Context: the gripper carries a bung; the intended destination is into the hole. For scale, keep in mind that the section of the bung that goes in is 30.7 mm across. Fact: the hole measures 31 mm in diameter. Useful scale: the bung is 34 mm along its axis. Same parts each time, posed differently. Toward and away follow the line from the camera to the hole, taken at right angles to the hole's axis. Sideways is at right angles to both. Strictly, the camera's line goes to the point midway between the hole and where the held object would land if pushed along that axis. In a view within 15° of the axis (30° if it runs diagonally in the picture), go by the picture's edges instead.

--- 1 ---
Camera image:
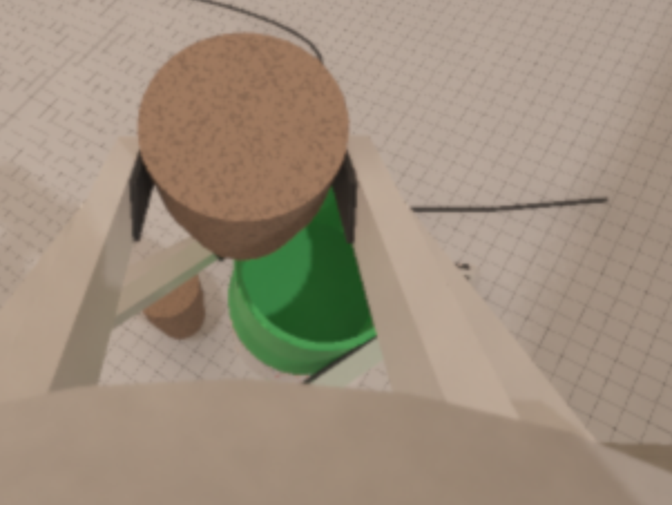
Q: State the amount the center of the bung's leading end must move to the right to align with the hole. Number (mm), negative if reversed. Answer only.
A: +14.9
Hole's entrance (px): [321, 259]

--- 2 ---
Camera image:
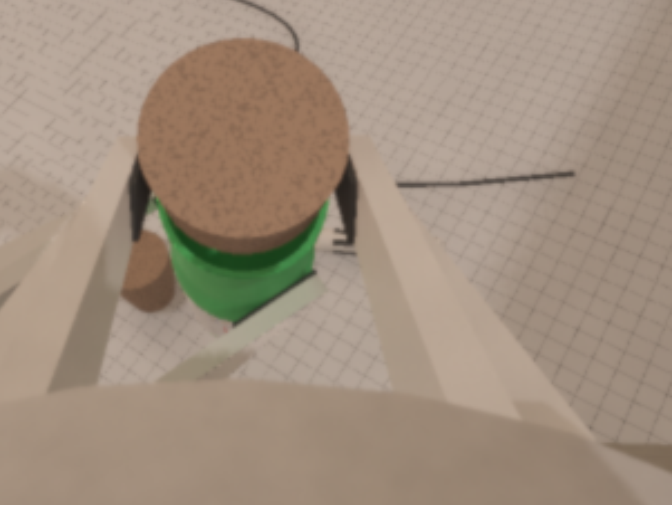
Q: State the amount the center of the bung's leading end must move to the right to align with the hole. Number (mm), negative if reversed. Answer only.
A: 0.0
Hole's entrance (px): [242, 192]

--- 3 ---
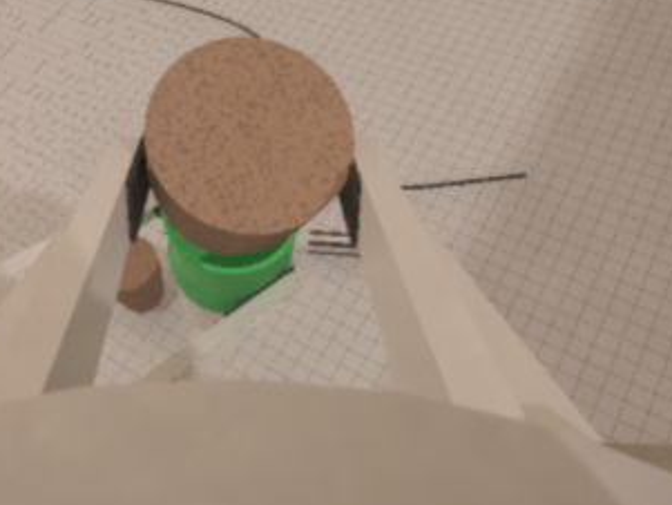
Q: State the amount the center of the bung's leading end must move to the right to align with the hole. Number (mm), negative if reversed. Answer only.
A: +1.9
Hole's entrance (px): [231, 202]

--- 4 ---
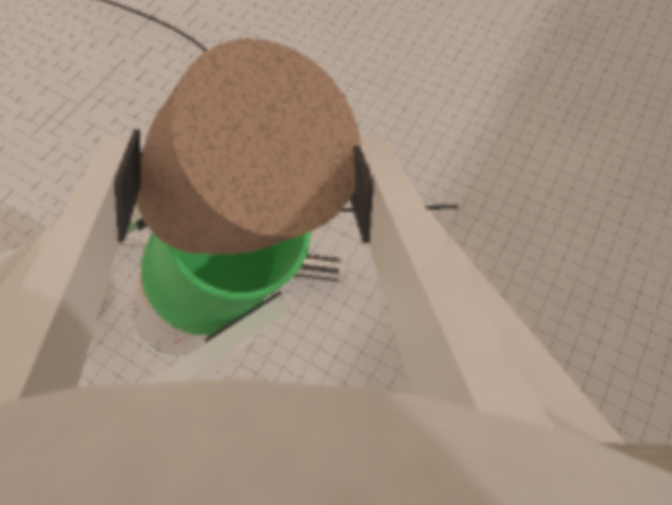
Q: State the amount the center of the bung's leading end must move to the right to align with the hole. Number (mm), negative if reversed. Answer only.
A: +11.1
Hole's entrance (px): [238, 223]

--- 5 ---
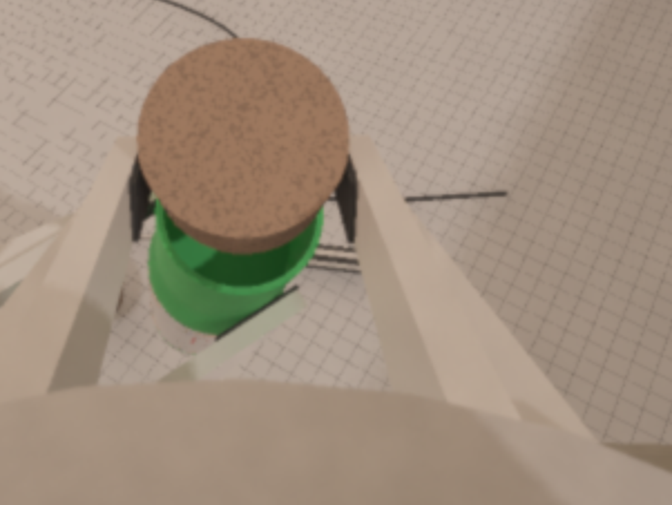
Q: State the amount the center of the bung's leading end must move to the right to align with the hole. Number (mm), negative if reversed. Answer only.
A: +0.9
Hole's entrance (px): [240, 209]
